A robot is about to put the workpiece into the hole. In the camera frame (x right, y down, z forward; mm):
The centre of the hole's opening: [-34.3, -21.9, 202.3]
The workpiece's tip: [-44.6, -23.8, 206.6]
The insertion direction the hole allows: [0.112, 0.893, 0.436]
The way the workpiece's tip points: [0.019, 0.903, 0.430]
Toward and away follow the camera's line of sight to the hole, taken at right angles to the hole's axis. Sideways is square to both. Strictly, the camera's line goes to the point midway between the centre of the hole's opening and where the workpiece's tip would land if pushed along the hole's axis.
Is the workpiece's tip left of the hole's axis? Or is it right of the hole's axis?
left
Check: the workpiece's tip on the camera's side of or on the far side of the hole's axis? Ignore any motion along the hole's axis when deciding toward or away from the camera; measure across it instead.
far side
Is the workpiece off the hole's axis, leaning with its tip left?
yes
